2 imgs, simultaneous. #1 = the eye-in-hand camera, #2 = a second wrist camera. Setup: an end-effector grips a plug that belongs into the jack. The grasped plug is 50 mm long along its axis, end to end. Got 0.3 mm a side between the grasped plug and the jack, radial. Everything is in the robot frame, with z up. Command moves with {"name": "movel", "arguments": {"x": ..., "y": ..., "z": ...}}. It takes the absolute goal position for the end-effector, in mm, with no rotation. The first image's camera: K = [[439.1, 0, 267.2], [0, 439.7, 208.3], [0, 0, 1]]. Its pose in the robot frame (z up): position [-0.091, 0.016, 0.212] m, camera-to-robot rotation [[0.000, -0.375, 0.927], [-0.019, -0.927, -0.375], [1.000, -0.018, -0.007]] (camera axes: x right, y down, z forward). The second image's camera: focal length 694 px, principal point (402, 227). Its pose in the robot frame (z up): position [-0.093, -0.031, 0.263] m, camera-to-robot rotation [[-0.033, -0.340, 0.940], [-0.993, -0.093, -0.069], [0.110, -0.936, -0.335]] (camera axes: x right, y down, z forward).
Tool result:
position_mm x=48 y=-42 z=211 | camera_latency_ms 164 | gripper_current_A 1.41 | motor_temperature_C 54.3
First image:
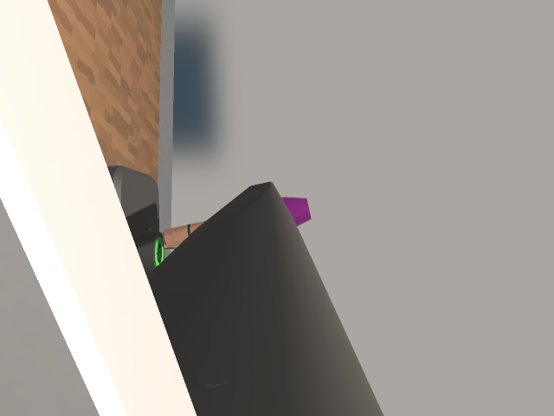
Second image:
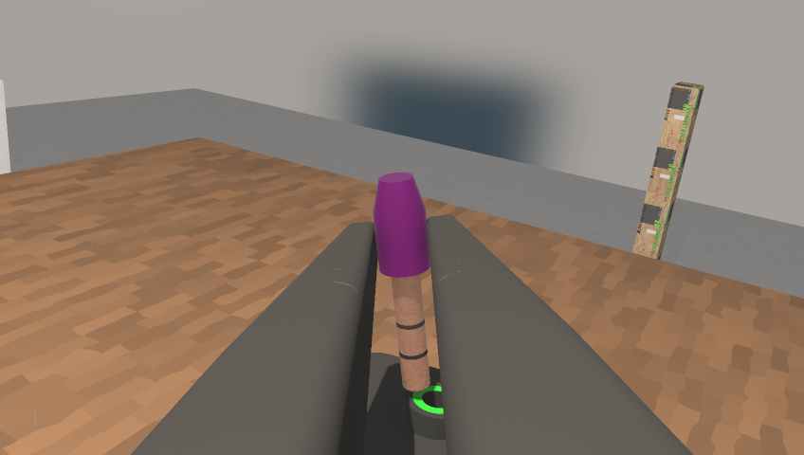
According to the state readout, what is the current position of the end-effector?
x=48 y=-42 z=211

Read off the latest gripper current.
1.41 A
